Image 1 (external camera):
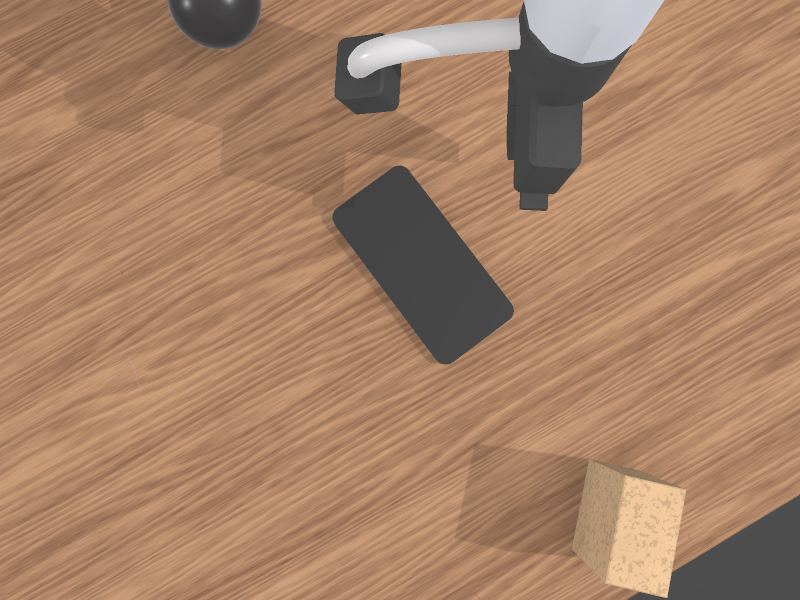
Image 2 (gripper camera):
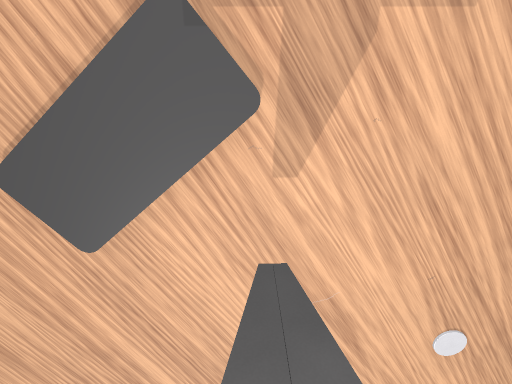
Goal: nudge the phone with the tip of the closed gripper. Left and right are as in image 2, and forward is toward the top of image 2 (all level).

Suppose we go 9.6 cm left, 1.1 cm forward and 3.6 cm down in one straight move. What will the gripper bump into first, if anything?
The phone
